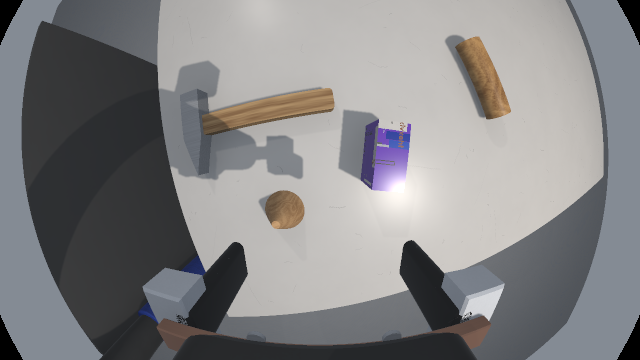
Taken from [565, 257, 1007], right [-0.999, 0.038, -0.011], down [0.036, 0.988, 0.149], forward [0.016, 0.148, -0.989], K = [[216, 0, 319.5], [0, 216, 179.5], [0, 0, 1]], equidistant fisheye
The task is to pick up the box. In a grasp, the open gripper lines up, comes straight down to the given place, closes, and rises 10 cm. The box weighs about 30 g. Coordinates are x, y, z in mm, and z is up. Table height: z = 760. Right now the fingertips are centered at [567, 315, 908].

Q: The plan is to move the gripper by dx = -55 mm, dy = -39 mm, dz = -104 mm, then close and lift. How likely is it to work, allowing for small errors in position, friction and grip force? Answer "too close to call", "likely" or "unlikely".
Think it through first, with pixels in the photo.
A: Open fingertips: [336, 166] and [417, 166]
Their height above the table: 44 mm
Way in: clear.
The fingers overlap it by 16 mm from their tips.
Width at the pads: 33 mm
Once gripped, the pads press on it head-on.
Weight: about 30 g
Center of mass: [383, 155], 10 mm horizontally from the middle of where it's gripped
The pads can hold that.
Answer: likely
